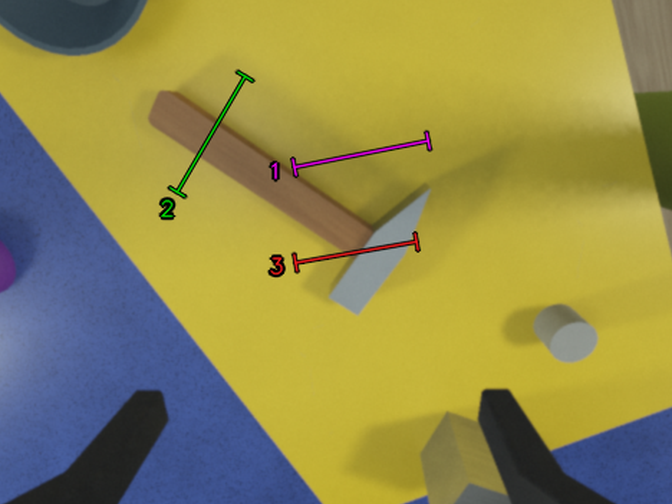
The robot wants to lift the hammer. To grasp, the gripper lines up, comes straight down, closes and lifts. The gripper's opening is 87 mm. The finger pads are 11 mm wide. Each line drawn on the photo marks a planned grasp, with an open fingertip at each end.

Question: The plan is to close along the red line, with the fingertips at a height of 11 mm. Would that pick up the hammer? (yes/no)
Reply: yes
